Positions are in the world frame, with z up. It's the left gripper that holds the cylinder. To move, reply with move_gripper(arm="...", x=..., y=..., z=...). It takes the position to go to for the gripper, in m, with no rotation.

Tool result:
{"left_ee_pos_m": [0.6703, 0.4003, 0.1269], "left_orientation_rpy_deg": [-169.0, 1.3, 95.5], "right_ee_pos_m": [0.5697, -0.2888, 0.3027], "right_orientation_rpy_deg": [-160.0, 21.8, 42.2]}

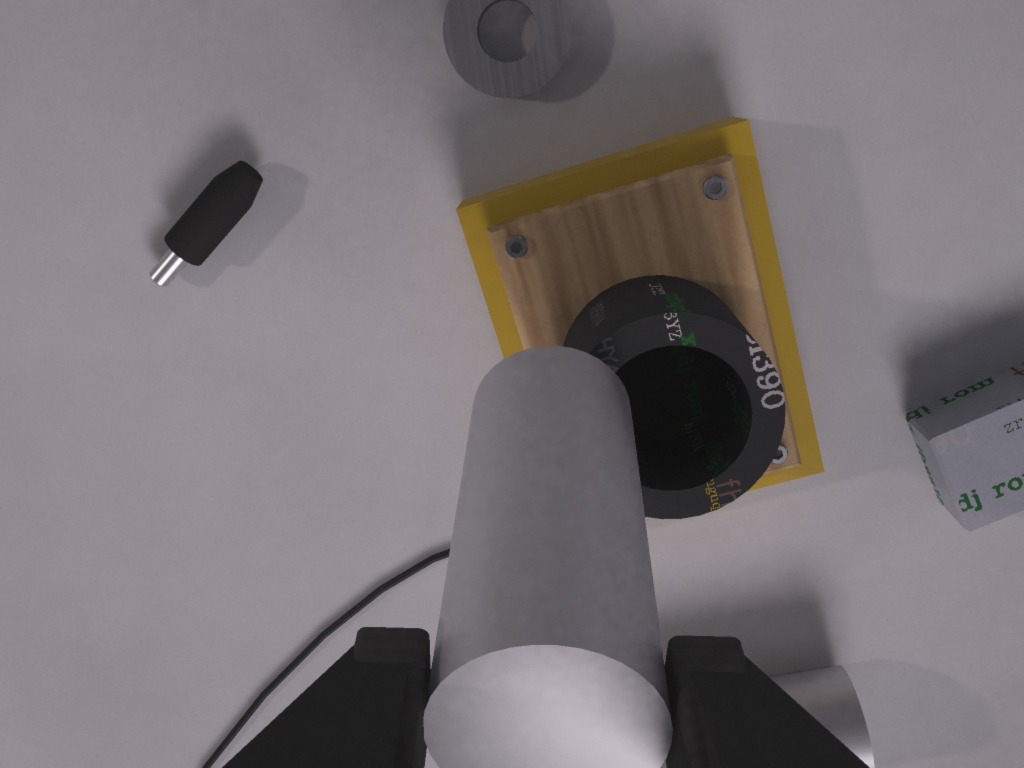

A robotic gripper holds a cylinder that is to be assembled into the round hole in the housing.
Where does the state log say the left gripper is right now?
[0.6703, 0.4003, 0.1269]
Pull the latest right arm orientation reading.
[-160.0, 21.8, 42.2]
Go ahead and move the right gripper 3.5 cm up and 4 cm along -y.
move_gripper(arm="right", x=0.5697, y=-0.3288, z=0.3377)
